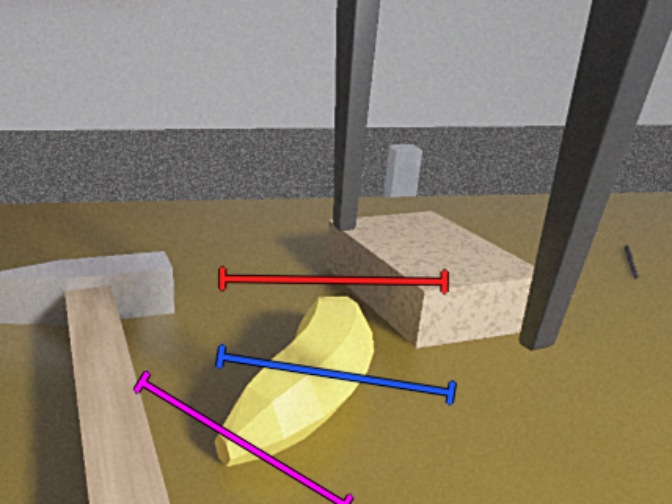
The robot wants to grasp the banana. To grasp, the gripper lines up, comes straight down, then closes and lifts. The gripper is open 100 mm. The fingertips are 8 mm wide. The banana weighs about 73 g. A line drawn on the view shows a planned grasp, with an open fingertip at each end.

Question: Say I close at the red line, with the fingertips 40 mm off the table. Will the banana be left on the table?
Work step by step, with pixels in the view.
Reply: Open fingertips: [222, 278] and [444, 281]
Way in: clear.
Between the pads: nothing. They close 10 mm short of it.
Answer: Yes.
